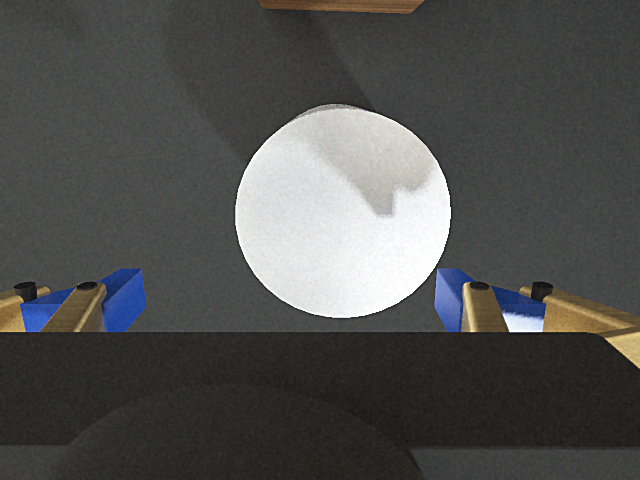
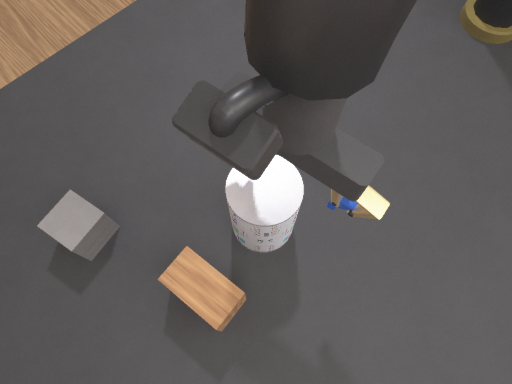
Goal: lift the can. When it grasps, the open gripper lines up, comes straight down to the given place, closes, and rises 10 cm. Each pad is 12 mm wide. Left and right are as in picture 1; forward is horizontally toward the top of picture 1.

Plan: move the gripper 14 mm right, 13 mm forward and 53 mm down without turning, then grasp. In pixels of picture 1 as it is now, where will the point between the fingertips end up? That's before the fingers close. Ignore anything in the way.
(335, 203)

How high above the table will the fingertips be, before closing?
88 mm

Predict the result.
It's held firmly, and lifts cleanly.

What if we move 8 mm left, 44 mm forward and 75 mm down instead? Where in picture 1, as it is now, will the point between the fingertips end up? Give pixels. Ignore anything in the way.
(280, 118)

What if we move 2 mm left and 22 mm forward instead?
(280, 212)

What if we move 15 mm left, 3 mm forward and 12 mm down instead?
(243, 264)

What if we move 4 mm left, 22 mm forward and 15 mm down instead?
(279, 201)

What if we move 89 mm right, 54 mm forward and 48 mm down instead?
(549, 92)

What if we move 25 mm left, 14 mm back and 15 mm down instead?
(218, 307)

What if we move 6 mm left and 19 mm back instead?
(271, 347)

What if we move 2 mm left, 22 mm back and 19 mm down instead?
(287, 327)
